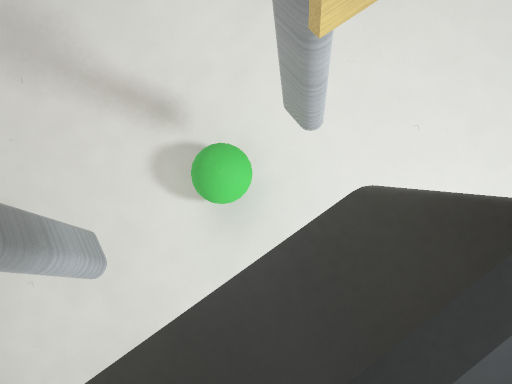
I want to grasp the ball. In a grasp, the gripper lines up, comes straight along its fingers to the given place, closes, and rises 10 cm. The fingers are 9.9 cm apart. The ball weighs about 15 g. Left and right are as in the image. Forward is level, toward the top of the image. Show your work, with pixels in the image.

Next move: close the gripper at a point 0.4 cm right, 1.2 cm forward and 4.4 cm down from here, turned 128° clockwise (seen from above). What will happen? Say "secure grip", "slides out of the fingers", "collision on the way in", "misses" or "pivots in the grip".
Open fingertips: [214, 259] and [228, 93]
Their height above the table: 1.9 cm
Way in: clear.
The fingers overlap it by 1.6 cm from their tips.
Width at the pads: 3.4 cm
Once gripped, the pads press on it about 10° from head-on.
Weight: about 15 g
Center of mass: [222, 173]
The pads can hold that.
Answer: secure grip
